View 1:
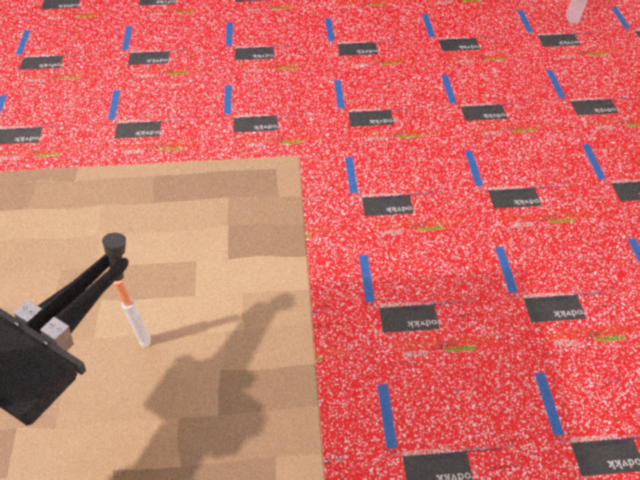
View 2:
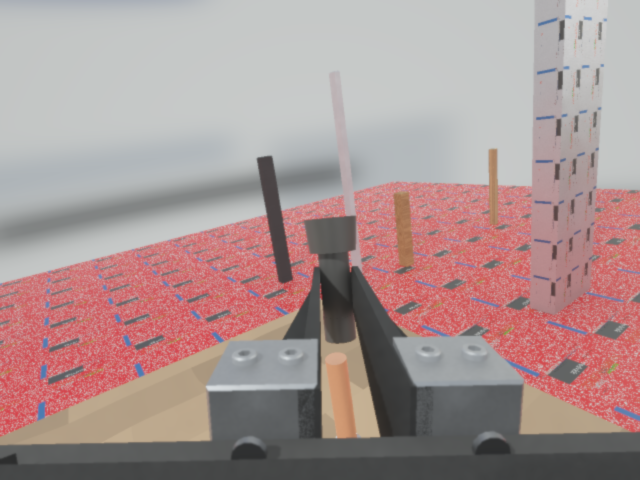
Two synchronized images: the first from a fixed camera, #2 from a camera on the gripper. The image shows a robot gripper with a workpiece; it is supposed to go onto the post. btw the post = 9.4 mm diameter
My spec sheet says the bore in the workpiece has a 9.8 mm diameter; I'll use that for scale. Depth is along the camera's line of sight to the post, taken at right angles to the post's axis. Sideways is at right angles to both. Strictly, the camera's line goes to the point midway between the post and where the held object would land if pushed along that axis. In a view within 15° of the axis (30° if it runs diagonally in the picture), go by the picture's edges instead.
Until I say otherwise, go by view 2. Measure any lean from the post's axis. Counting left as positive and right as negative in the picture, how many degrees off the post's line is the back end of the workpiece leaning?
-3°
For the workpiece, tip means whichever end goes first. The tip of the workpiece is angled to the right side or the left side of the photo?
It is angled to the left side.
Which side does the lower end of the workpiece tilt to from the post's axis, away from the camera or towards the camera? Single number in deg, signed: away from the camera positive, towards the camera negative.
-14
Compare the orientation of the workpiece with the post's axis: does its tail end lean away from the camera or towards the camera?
Away
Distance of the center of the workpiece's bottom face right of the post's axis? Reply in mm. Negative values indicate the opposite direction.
3.3
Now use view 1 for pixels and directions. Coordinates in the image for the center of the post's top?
(117, 280)
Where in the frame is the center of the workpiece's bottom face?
(117, 277)
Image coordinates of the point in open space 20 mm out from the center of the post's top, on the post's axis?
(112, 269)
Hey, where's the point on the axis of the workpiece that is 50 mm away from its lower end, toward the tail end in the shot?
(114, 241)
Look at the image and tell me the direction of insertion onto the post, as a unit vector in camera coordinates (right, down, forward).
[-0.01, 0.62, 0.79]
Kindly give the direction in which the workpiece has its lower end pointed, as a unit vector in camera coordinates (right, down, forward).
[-0.16, 0.74, 0.65]
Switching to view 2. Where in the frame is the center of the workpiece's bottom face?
(340, 338)
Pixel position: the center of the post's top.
(335, 358)
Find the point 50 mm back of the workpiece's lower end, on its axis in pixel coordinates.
(330, 222)
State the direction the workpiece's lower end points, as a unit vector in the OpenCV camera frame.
[0.09, 1.00, 0.04]
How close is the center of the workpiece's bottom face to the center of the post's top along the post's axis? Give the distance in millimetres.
9.5 mm
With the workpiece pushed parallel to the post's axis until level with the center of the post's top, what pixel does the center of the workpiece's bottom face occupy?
(343, 358)
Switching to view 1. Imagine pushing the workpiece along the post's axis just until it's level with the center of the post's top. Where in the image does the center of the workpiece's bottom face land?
(119, 282)
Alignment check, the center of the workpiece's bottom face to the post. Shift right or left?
Left
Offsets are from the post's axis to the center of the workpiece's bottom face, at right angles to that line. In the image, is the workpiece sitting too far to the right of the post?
Yes
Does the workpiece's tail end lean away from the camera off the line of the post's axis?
Yes
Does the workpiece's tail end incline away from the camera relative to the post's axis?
Yes
